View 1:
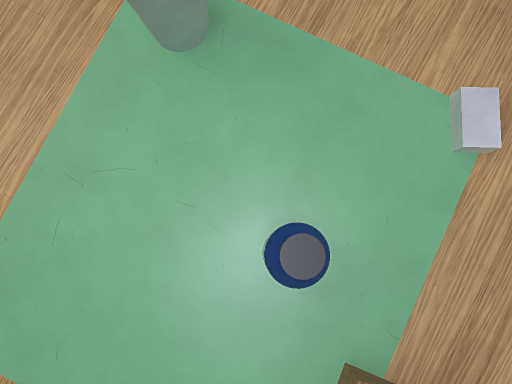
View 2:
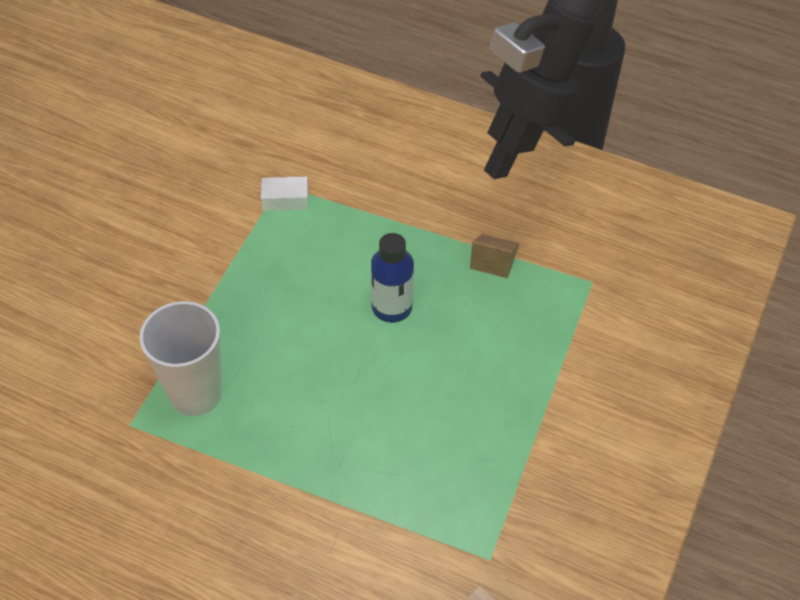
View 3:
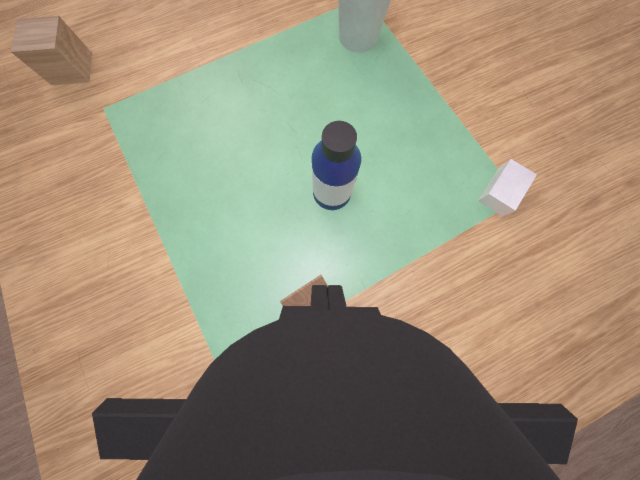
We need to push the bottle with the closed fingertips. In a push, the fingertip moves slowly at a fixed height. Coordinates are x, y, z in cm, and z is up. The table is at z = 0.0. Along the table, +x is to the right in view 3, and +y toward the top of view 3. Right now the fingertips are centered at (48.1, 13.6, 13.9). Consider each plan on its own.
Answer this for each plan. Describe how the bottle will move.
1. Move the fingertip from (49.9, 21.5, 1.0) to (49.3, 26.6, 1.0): It slides along, and stays upright.
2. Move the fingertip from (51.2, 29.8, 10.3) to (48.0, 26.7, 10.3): It starts to tip over.
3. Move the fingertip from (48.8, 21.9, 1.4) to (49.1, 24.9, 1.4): It slides along, and stays upright.
